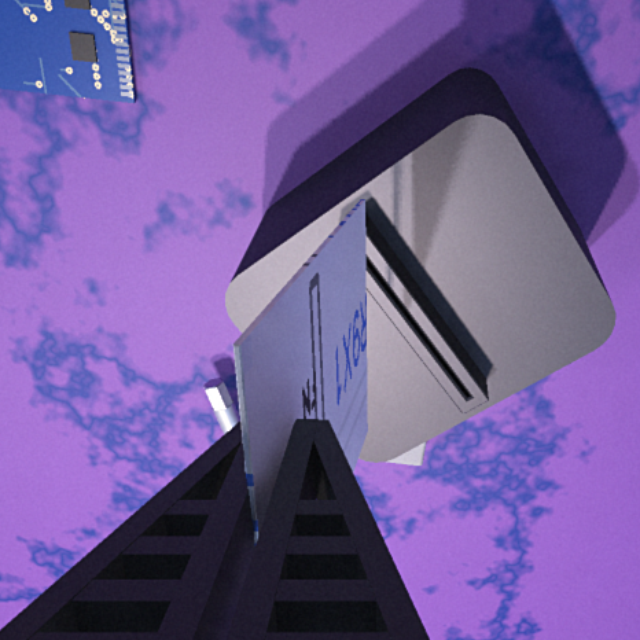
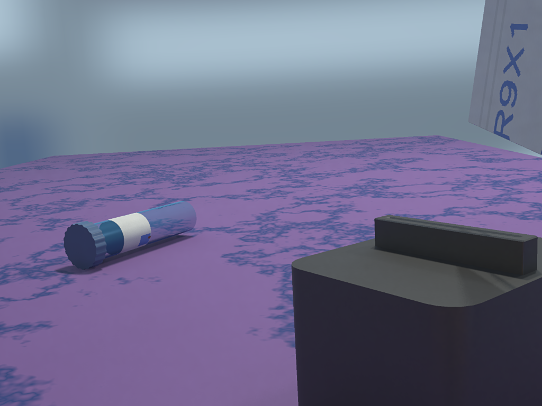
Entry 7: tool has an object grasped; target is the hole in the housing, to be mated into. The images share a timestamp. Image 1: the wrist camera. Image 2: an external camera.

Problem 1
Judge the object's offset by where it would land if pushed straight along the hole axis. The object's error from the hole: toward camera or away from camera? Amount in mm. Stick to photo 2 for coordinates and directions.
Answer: Toward camera, 12.2 mm.

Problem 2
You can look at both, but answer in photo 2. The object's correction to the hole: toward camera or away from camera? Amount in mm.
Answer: Away from camera, 12.2 mm.

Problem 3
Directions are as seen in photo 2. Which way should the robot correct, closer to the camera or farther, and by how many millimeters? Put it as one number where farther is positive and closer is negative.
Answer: +12.2 mm

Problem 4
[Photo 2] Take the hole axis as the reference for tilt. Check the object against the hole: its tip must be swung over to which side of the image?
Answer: Right

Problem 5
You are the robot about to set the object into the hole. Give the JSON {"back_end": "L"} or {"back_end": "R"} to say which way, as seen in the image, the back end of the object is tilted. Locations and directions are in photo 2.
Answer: {"back_end": "R"}

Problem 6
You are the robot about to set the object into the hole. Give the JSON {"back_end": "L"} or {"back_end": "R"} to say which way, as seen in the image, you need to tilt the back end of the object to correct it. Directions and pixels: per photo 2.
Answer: {"back_end": "L"}

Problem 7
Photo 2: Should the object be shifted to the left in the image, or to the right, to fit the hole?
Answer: It should be shifted to the left.

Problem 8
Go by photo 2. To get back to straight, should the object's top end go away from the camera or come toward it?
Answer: Away

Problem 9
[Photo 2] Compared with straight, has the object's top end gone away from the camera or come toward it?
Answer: Toward
